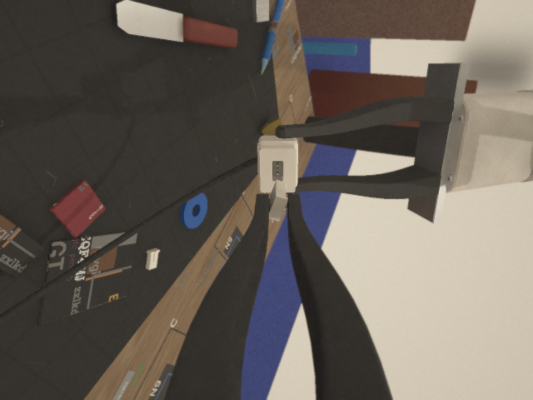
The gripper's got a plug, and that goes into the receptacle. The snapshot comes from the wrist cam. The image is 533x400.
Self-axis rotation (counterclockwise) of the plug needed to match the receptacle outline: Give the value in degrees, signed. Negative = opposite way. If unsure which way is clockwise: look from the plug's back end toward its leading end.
20

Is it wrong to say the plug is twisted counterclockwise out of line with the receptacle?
Yes

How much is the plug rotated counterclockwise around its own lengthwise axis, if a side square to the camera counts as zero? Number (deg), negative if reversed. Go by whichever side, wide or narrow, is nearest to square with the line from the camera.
-20

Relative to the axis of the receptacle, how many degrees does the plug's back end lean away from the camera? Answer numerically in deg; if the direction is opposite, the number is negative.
7

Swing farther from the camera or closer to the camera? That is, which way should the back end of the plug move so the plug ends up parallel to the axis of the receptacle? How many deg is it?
7° closer

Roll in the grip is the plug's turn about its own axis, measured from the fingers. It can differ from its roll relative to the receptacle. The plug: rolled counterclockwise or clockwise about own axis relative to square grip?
Clockwise

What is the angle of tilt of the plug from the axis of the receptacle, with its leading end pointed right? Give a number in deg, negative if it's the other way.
0

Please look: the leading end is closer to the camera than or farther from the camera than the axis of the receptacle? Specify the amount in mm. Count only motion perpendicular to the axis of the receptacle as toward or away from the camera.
6.1 mm farther

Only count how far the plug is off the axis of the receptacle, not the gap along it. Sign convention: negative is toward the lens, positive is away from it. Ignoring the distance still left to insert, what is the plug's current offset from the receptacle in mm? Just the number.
6.1

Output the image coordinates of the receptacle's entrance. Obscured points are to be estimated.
(277, 171)

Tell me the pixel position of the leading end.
(277, 189)

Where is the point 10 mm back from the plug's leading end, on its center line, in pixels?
(277, 200)

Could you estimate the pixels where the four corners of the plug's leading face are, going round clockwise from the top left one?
(276, 179), (286, 182), (279, 199), (269, 196)

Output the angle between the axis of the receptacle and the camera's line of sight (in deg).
17

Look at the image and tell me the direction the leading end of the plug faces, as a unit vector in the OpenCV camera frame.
[0.03, -0.45, 0.89]

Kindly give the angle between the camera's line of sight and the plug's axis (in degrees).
27

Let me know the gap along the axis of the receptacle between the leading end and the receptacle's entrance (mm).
7.5

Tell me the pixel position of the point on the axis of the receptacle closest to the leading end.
(277, 176)

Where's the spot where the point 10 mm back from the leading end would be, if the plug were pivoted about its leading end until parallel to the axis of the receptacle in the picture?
(277, 197)

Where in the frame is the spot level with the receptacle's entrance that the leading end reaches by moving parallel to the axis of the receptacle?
(277, 183)
